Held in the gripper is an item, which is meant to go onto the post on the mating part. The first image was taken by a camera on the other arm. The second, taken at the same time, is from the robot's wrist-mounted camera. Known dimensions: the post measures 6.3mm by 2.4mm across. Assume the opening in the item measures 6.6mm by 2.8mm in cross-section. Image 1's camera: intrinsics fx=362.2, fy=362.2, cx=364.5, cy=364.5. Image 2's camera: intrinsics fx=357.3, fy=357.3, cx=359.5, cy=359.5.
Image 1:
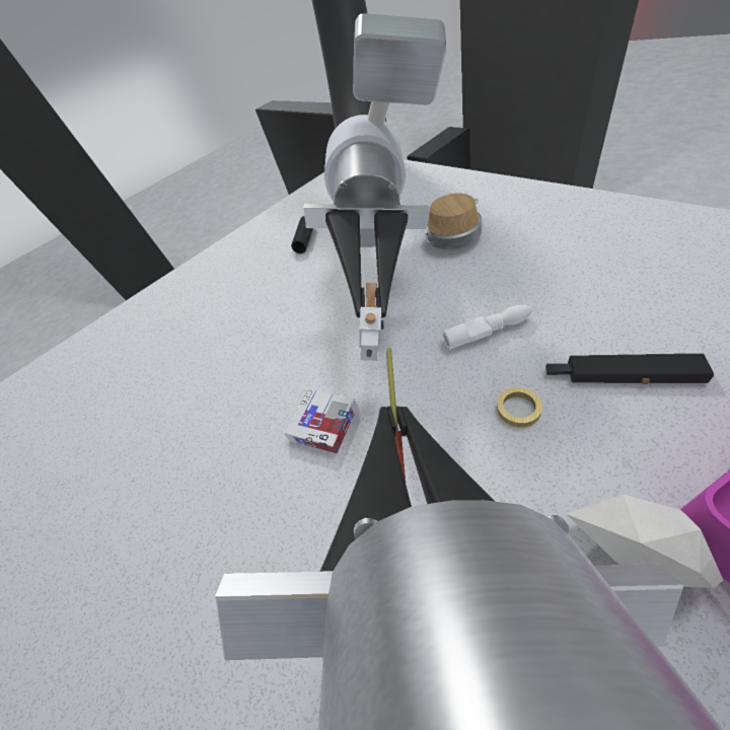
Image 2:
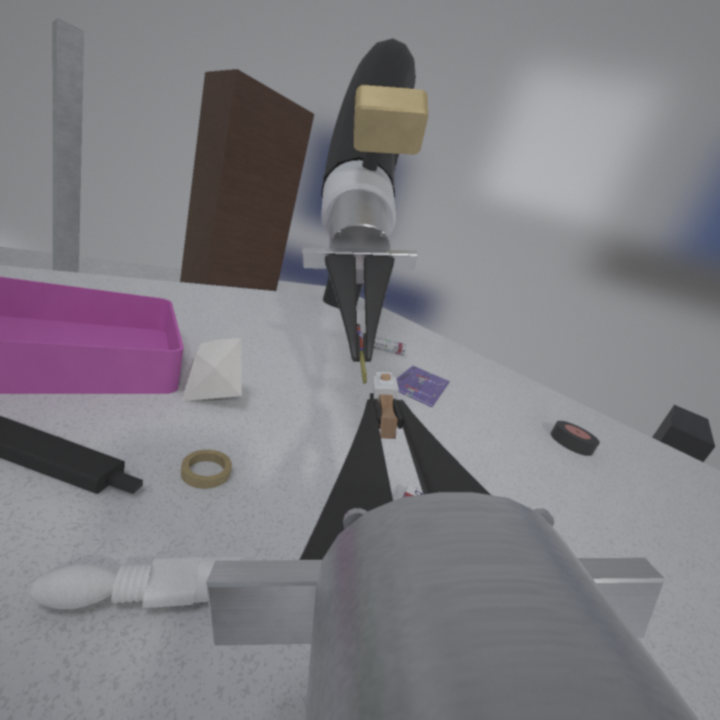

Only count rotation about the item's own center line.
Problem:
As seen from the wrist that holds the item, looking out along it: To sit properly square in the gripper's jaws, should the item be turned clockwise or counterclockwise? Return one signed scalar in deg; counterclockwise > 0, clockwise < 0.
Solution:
0.0
